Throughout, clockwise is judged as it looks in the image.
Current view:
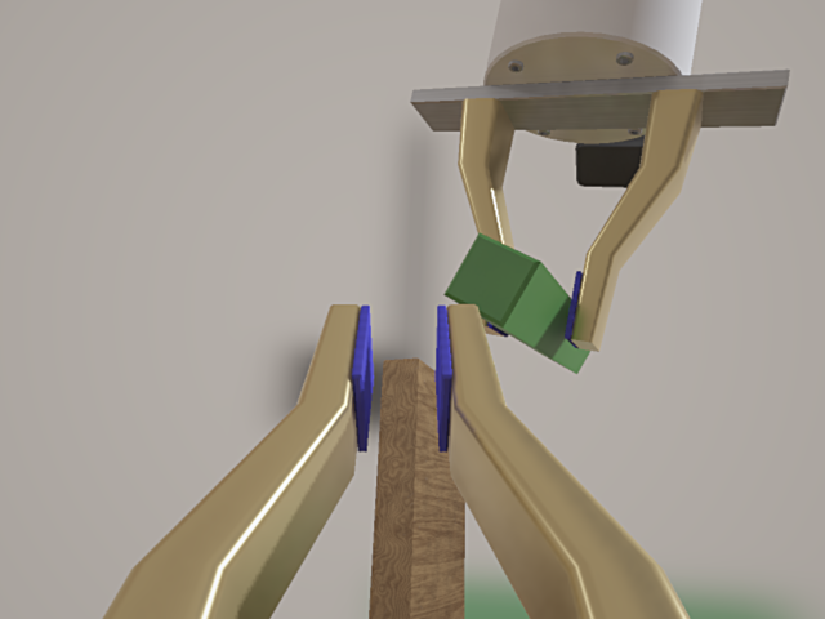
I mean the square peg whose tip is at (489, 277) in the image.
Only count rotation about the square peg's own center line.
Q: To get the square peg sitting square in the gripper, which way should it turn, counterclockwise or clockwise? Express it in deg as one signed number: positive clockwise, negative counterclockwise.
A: -20
